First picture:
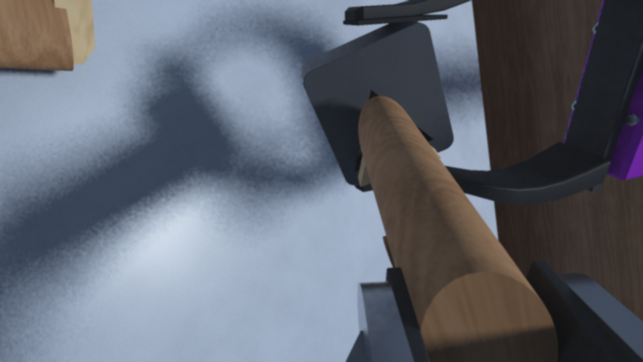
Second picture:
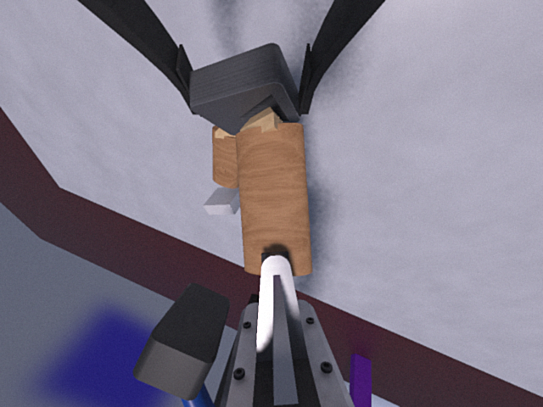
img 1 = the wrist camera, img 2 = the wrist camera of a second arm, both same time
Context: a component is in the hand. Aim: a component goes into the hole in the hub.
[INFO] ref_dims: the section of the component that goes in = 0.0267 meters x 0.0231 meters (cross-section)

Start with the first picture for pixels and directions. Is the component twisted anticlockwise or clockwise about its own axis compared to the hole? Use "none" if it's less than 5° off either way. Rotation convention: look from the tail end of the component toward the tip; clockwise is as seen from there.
none
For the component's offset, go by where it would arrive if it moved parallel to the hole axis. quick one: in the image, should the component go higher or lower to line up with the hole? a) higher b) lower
a
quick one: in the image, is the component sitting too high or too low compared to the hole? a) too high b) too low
b
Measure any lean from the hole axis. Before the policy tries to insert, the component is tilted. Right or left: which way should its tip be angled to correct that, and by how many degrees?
Left, 4 degrees
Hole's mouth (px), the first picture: (386, 135)
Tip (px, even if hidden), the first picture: (386, 137)
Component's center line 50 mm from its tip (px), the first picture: (430, 232)
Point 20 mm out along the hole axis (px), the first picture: (404, 162)
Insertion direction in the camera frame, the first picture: [-0.09, -0.50, 0.86]
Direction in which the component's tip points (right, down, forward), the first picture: [-0.02, -0.50, 0.86]
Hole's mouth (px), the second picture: (265, 113)
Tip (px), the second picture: (266, 114)
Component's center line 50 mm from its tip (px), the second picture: (273, 214)
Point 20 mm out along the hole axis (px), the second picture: (268, 153)
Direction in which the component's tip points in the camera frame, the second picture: [-0.07, -1.00, -0.01]
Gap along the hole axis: 0.5 mm
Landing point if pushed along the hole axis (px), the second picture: (266, 113)
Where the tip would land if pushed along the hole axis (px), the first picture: (385, 137)
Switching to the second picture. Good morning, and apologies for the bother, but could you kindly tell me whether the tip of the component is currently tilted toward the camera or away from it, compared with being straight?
Toward
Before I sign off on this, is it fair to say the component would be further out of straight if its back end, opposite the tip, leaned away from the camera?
Yes
